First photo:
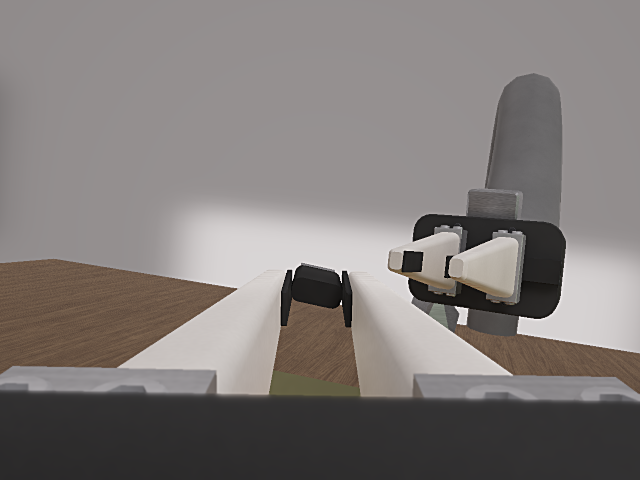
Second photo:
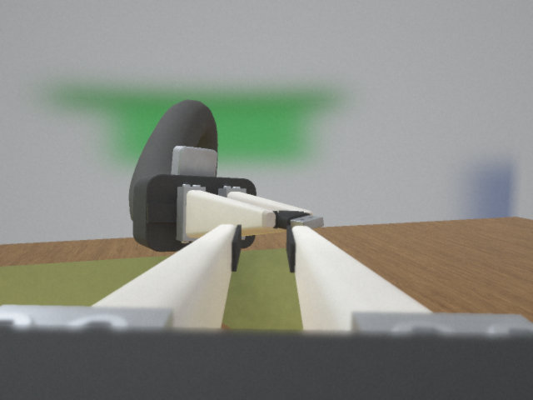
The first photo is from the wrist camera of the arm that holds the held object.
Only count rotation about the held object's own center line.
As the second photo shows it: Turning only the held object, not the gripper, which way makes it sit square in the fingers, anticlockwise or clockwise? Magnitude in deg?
Clockwise, 11 deg
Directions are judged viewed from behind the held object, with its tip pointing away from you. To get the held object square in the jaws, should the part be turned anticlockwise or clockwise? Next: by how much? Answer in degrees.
Anticlockwise, 11 deg
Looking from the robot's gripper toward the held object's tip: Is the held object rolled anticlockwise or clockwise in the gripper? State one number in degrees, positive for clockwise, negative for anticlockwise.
11
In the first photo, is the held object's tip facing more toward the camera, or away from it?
Away
